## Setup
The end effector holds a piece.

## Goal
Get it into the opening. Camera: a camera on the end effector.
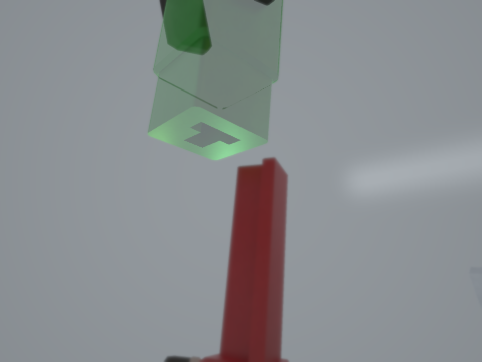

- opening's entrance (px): (207, 138)
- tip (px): (261, 167)
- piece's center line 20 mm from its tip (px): (254, 257)
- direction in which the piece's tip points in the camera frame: [0.09, -0.93, 0.35]
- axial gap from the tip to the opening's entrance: 5.5 mm
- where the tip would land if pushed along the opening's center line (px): (262, 145)

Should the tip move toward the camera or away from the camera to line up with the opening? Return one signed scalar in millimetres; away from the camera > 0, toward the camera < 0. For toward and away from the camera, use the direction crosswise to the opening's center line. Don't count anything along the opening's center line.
-0.6

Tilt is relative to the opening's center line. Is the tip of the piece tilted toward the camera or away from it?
away

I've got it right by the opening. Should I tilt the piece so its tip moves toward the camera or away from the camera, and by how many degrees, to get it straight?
Tip toward the camera, 3°

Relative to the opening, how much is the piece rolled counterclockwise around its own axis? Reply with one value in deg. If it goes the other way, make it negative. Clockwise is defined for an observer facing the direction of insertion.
-24

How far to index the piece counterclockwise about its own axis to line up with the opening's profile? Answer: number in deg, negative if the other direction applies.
24
